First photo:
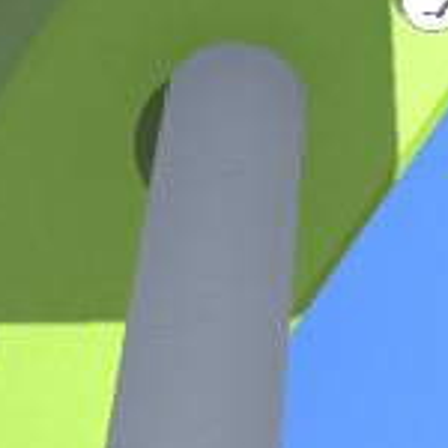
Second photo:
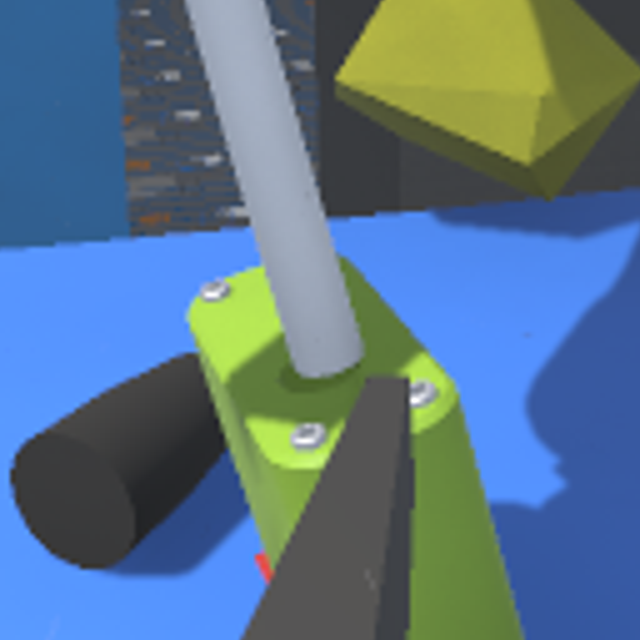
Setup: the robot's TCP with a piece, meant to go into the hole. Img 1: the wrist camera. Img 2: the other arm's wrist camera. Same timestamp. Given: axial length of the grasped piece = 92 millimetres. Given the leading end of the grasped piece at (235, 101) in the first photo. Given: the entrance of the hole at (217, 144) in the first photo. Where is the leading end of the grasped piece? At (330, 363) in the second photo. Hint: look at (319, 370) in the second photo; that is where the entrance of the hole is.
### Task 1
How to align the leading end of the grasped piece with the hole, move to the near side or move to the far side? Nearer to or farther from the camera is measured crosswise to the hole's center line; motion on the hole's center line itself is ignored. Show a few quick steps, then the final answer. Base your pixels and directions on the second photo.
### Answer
The second photo: tip at (330, 363), hole at (319, 370)
The first photo: tip at (235, 101), hole at (217, 144)
Let g be the gap along the axis, d the offset away from the second photo's camera, and s the offset to the right in the second photo
s ≈ 1.6 mm
In the second photo it looks 0.4 mm out along the axis: 0.88 g + 0.47 d = 0.4
In the first photo it looks 1.6 mm across the axis (right is positive): -0.78 d - 0.62 s = 1.6
Solving: g = 2.2 mm, d = -3.3 mm
Final answer: Far side
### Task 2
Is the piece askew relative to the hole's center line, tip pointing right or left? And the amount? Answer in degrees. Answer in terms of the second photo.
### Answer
0 degrees
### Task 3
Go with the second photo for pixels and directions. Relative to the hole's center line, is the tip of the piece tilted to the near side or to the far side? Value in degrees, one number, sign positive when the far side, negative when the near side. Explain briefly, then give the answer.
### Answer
If it were straight, the piece would be seen about 62° from end-on
It's seen about 71° from end-on
Its tail end leans 71 - 62 = 9° to the far side, so its tip points to the near side
Final answer: -9
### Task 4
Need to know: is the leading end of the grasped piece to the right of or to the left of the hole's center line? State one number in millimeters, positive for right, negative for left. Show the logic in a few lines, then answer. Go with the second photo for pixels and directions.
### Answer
Tip at (330, 363), hole at (319, 370)
Gap along the axis ≈ 2.3 mm
Pushed straight in, it lands at (334, 378)
Its miss has a component of 12.6 px right
Scale that way ≈ 7.68 px/mm
Offset = 12.6 / 7.68 = 1.6 mm
Final answer: 1.6
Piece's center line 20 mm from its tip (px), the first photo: (220, 227)
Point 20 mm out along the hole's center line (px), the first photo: (232, 237)
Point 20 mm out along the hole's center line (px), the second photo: (279, 234)
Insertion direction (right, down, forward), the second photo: [0.21, 0.91, 0.35]
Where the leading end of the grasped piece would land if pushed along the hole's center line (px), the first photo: (233, 92)
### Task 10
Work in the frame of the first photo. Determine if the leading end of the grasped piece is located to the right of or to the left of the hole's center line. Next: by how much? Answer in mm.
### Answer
Right, 1.7 mm
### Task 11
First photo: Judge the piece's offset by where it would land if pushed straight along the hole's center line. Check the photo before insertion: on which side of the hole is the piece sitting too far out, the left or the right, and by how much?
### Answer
The right, 1.7 mm
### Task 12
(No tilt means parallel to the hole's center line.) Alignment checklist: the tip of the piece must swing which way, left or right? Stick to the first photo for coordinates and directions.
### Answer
left
